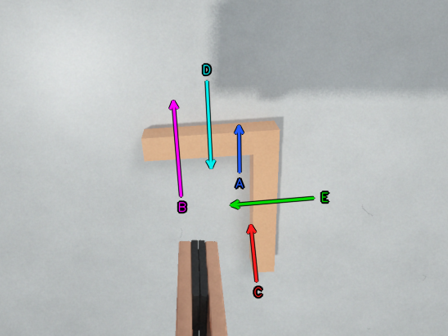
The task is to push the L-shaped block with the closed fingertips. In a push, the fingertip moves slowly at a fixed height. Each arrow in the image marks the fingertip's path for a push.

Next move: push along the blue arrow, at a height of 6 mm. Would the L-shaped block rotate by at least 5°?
No
